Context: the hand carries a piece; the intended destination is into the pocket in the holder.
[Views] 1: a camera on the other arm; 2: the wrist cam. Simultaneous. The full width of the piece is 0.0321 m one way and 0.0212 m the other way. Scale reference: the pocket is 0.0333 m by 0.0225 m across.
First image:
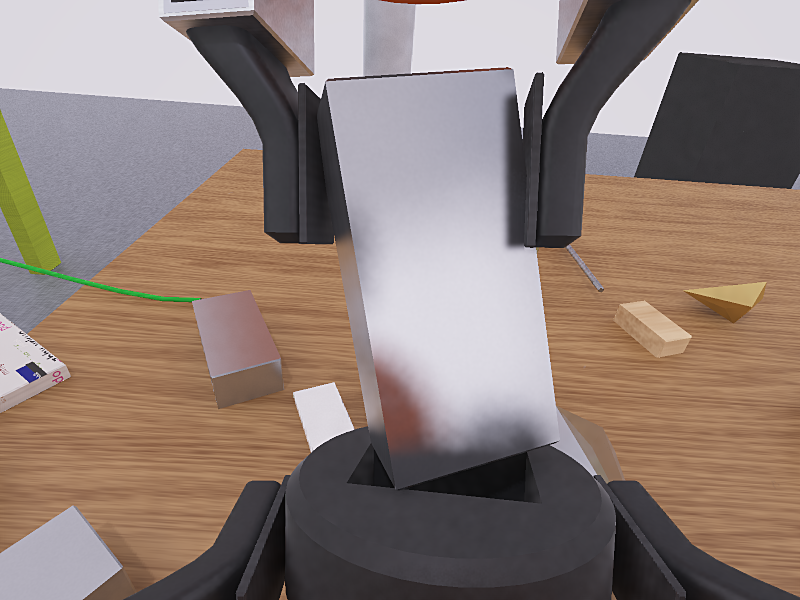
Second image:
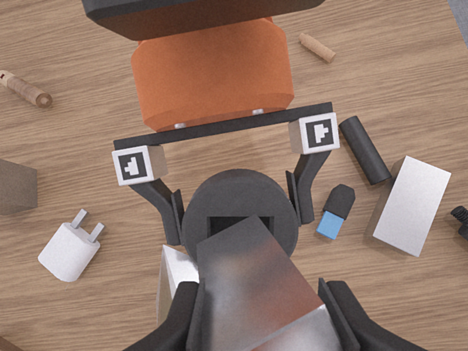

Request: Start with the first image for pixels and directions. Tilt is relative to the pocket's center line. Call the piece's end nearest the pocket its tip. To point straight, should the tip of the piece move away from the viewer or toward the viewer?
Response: toward

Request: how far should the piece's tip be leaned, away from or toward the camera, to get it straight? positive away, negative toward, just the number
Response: -5°

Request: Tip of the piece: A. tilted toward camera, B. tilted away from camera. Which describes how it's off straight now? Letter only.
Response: B

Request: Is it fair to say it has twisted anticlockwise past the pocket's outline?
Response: Yes

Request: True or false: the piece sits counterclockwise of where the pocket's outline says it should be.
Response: True.

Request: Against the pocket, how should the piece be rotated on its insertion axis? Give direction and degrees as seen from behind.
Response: Clockwise 25°

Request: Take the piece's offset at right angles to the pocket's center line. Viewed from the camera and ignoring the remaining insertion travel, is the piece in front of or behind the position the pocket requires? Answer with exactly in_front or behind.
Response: behind

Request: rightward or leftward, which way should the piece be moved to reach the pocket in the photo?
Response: leftward

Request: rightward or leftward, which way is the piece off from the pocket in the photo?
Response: rightward

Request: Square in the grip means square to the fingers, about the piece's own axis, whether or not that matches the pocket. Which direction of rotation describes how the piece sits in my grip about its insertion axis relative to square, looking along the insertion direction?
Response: Counterclockwise

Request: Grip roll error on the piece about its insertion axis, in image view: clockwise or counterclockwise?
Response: counterclockwise

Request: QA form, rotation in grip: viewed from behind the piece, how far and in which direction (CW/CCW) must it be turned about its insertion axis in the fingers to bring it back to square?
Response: 25° CW

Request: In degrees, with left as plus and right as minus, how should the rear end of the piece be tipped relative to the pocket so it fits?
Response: -10°

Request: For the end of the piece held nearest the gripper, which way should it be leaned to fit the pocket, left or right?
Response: right
